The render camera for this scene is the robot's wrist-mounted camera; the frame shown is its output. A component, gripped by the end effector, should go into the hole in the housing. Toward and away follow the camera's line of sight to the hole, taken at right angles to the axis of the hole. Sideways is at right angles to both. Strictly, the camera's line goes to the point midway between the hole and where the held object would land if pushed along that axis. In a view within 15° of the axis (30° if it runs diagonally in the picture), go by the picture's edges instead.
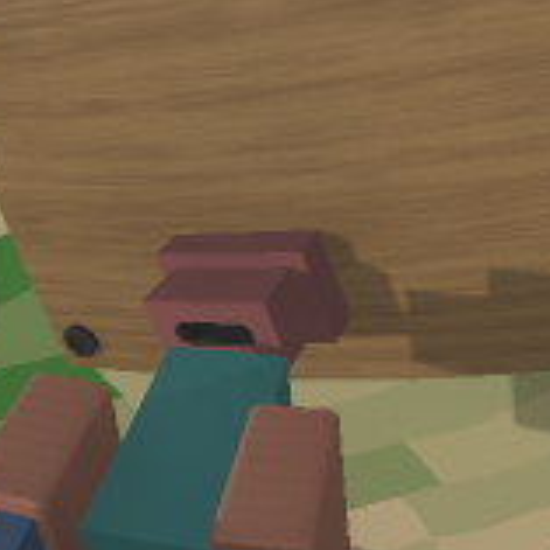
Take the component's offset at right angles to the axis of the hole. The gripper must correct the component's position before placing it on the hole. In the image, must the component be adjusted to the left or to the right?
To the left

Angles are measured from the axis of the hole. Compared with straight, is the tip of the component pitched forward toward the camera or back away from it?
The tip is pitched back away from the camera.

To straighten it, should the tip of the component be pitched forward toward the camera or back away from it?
The tip should be pitched forward toward the camera.

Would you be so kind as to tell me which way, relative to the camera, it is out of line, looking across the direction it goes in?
Toward the camera

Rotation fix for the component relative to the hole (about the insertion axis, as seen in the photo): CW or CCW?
CCW

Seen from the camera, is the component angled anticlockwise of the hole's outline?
No

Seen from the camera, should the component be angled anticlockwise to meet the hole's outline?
Yes

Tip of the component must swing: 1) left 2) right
2

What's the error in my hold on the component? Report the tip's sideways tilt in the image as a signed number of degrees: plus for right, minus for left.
-9°
